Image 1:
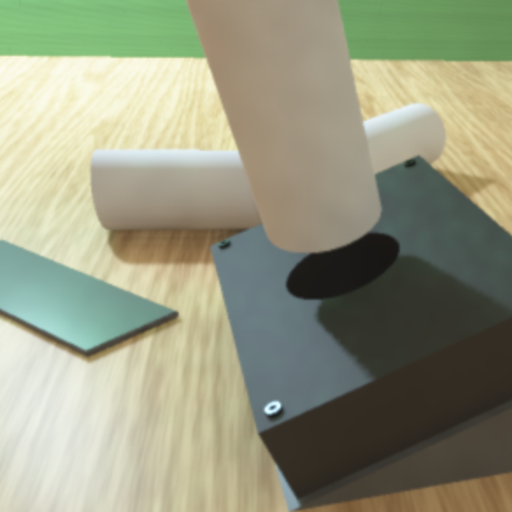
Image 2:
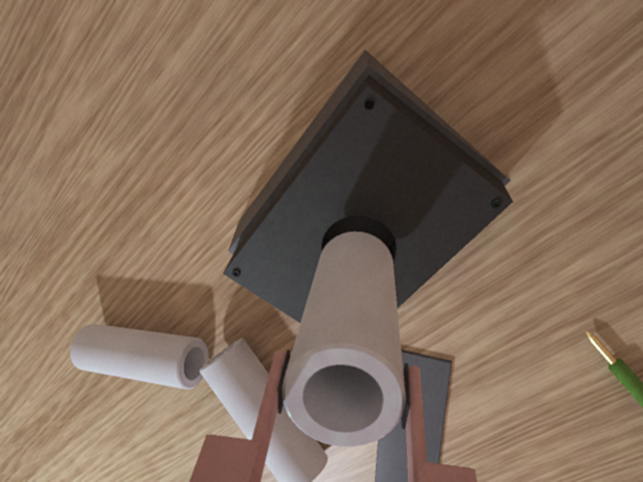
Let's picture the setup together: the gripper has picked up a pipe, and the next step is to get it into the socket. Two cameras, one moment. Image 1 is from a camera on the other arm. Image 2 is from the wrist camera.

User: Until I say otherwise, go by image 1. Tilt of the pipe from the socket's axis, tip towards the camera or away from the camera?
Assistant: Away
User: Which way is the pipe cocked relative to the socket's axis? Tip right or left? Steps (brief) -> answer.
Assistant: Tip at (323, 218)
50 mm back along its center line: (275, 45)
If it were straight, that would be at (252, 45)
The difference has a component of 21.5 px right
At about 3.92 px/mm, that's 21.5 / 3.92 = 5.5 mm
Its back end leans asin(5.5 / 50) = 6° that way, so its tip points left
=> Left
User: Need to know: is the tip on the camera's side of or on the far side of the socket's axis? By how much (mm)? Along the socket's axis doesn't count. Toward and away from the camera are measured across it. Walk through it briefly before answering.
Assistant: Image 1: tip at (323, 218), socket at (342, 264)
Image 2: tip at (355, 266), socket at (358, 249)
Let g be the gap along the axis, d the offset away from image 1's camera, and s the offset to the right in image 1
s ≈ 0.1 mm
In image 1 it looks 14.7 mm out along the axis: 0.9 g + 0.43 d = 14.7
In image 2 it looks -0.6 mm across the axis (right is positive): -0.61 d - 0.79 s = -0.6
Solving: g = 15.9 mm, d = 0.9 mm
=> Far side, 0.9 mm
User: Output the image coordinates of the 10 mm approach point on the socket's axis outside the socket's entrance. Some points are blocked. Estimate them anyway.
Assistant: (330, 236)
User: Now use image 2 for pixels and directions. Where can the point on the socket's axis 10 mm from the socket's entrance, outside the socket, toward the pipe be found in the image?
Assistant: (357, 259)
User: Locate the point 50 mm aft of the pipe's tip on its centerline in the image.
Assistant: (350, 316)
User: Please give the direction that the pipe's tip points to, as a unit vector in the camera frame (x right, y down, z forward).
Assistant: [0.10, -0.33, 0.94]
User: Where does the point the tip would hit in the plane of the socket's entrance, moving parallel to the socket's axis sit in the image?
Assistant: (357, 249)
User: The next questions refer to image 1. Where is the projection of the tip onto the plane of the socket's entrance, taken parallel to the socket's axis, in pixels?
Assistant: (342, 263)
